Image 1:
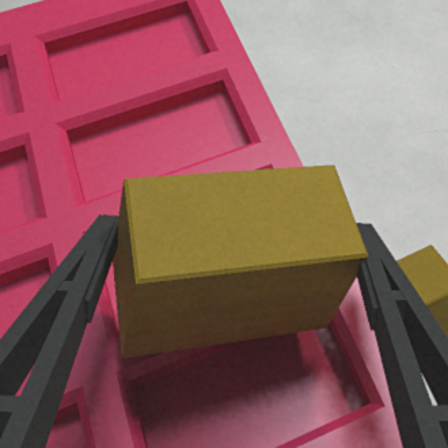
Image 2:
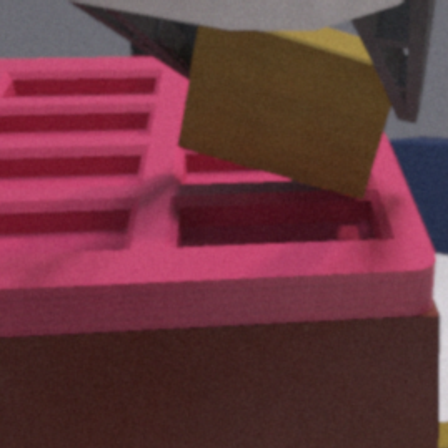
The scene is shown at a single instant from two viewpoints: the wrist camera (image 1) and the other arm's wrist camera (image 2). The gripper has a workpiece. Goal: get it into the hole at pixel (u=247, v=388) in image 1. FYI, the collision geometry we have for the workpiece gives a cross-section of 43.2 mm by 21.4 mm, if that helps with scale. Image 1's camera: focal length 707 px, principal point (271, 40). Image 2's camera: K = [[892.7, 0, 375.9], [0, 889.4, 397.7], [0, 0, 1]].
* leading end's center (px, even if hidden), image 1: (218, 294)
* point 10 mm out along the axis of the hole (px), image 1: (245, 374)
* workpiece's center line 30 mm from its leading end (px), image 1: (246, 216)
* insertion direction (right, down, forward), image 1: [0.02, 0.66, 0.75]
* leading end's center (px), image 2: (275, 159)
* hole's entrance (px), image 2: (278, 216)
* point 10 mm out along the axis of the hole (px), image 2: (276, 174)
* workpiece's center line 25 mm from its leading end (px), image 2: (301, 53)
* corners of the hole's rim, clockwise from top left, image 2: (178, 199), (370, 192), (385, 235), (174, 243)
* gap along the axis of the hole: 6 mm
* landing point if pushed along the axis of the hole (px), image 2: (277, 184)
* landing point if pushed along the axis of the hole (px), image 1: (220, 305)
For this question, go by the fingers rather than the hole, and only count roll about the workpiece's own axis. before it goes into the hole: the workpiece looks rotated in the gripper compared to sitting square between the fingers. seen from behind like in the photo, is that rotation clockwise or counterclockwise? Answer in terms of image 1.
counterclockwise
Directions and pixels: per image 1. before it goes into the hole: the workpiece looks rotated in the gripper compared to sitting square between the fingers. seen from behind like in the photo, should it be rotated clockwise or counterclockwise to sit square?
clockwise
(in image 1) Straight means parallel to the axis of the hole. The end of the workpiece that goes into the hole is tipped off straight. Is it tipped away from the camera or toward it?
toward
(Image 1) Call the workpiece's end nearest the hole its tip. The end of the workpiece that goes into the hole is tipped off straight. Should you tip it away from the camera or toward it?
away
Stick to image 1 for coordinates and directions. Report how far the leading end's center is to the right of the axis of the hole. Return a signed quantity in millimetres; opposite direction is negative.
-2
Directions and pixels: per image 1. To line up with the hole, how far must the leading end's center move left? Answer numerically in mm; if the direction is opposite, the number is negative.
-2
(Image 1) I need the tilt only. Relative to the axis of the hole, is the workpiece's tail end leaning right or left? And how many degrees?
right, 15°
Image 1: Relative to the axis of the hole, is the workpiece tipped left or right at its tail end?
right
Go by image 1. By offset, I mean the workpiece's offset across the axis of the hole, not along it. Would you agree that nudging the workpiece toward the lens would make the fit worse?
No
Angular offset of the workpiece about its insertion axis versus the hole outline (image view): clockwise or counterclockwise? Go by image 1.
clockwise
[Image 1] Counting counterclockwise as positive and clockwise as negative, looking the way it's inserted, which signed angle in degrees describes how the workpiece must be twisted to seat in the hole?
9°
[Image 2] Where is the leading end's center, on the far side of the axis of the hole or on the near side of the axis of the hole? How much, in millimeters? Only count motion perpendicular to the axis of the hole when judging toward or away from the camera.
far side, 18 mm
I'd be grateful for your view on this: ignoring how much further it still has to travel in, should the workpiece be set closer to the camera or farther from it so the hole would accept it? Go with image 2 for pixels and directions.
closer
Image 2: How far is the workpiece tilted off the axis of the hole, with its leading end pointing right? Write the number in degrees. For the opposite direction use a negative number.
-15
